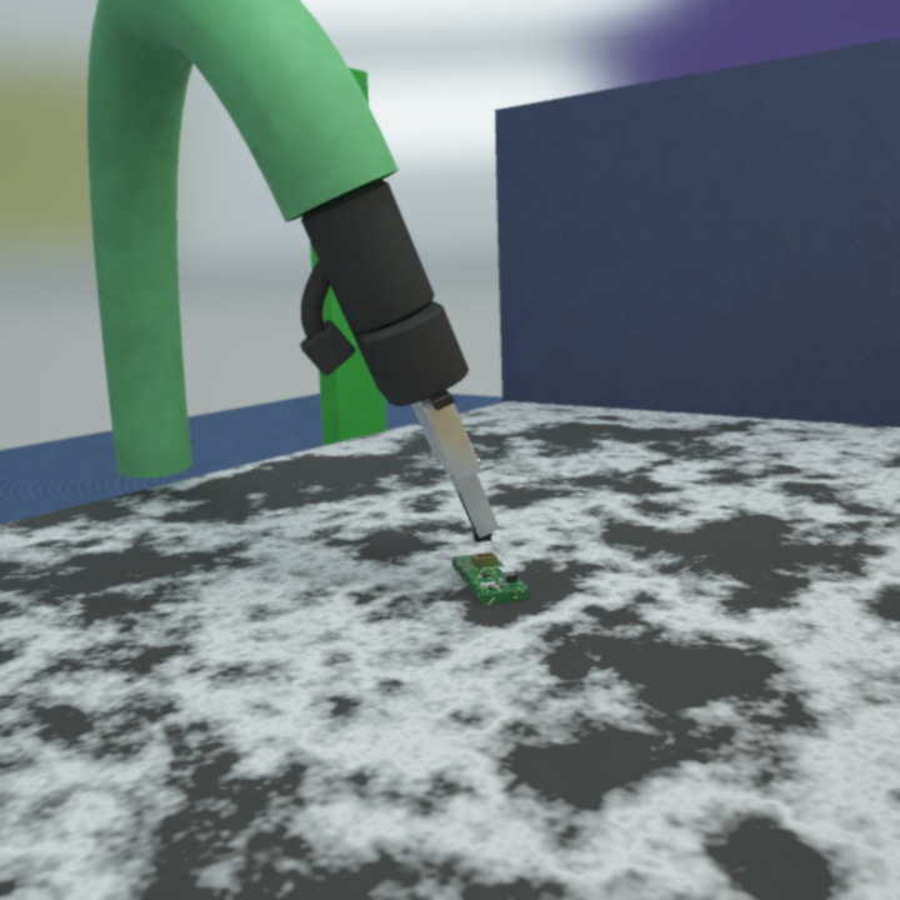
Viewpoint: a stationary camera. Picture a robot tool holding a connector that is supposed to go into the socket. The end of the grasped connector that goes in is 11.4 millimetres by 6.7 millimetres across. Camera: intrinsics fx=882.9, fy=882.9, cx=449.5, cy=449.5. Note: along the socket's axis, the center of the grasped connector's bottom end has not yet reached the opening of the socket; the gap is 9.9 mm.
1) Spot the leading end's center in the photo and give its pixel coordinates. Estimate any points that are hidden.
(482,540)

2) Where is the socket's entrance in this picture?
(484,555)

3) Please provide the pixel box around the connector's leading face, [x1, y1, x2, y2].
[473, 537, 491, 542]

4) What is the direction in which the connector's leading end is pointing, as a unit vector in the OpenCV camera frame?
[0.02, 0.96, 0.27]

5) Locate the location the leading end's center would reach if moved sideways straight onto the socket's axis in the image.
(484,541)

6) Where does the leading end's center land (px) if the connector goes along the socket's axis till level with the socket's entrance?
(483,554)

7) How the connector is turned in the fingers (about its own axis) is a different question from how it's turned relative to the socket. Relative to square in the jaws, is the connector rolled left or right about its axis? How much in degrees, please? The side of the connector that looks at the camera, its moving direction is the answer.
Unclear from this view: probably between 21 degrees left and 15 degrees right. A closer look or another angle would help.

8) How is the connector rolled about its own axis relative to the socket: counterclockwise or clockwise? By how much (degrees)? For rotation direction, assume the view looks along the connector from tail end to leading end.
Can't tell exactly from this view: somewhere between 28 degrees clockwise and 8 degrees counterclockwise. I'd look again from closer, or from another side.

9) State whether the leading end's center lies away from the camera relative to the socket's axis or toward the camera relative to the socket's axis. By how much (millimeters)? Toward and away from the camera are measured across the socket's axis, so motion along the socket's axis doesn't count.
Hard to tell from this view: somewhere between 4.0 mm toward and 8.0 mm away. A closer look or another angle would help.

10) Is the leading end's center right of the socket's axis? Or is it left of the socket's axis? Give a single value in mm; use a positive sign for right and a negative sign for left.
-0.9

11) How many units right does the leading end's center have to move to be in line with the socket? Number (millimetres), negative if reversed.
0.9
